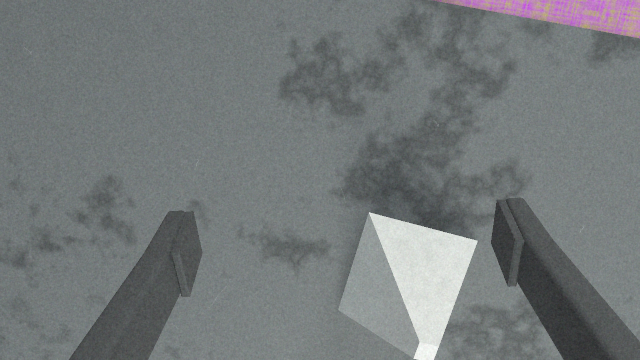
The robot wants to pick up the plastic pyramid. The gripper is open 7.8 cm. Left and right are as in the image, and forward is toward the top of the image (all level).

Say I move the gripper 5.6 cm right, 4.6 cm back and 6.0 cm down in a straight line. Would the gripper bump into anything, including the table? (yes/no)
no
